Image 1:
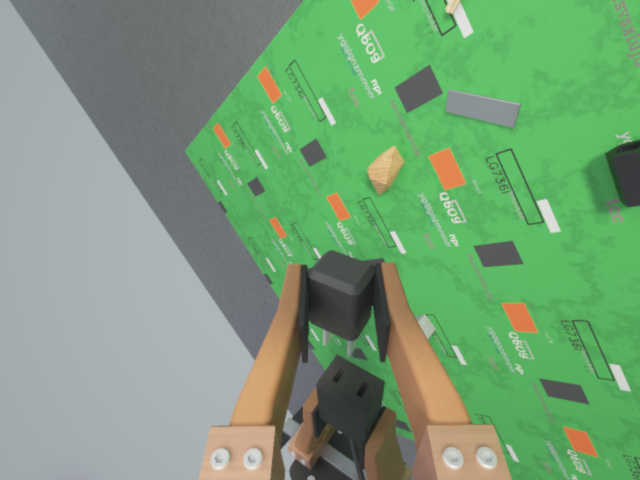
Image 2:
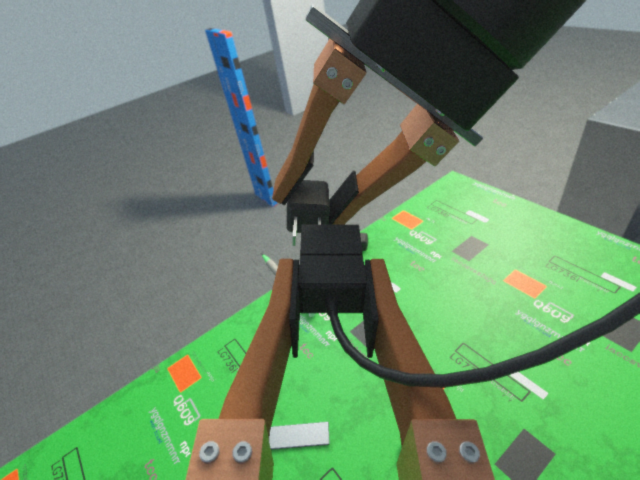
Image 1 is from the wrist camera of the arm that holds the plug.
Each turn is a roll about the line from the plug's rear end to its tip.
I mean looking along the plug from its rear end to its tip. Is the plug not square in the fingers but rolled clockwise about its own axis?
Yes
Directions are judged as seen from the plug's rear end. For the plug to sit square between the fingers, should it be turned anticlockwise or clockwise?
Anticlockwise
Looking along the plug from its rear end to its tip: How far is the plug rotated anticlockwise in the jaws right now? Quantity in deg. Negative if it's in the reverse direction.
-30
